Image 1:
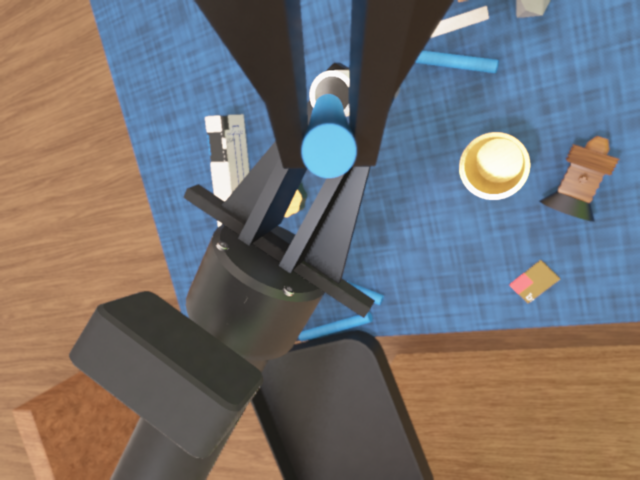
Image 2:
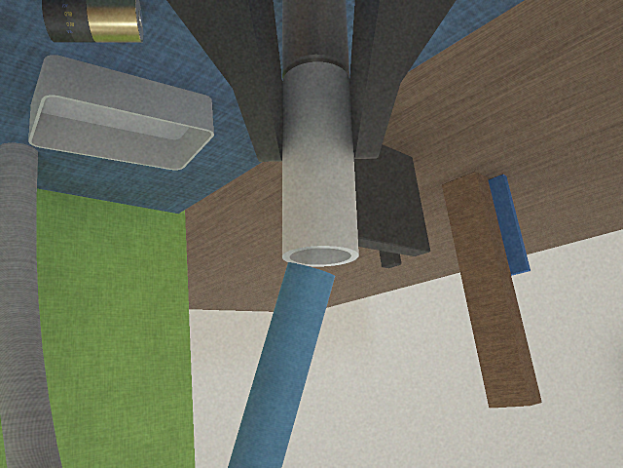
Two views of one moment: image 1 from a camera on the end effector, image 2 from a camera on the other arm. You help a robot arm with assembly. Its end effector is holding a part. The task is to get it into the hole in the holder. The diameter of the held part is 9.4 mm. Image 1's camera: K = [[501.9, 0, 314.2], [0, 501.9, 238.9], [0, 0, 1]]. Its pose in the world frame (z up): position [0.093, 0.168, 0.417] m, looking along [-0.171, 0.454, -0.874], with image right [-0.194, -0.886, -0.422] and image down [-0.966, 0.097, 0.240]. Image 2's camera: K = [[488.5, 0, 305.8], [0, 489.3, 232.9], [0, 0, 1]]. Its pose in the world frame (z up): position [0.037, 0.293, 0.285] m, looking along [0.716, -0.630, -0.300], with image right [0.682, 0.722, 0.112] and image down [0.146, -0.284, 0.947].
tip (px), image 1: (328, 108)
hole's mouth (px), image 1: (331, 95)
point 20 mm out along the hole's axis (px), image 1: (309, 99)
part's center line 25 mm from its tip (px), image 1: (328, 117)
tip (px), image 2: (311, 269)
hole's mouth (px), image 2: (320, 256)
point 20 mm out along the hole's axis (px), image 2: (322, 360)
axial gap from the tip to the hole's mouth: 3 mm
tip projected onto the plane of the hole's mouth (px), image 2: (311, 252)
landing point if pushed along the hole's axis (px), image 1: (331, 108)

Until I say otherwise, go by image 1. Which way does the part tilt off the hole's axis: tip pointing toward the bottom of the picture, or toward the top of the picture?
up

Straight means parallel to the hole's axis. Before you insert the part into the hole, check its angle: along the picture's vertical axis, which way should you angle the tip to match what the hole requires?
Down

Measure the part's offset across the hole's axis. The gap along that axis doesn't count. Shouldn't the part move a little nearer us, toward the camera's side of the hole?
Yes

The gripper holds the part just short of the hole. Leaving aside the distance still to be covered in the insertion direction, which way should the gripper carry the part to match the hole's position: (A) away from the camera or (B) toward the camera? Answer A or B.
B

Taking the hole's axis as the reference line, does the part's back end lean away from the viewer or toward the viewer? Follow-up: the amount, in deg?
19° toward

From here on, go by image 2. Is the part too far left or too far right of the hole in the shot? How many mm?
Left, 2 mm

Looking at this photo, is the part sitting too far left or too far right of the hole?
It's sitting too far left.
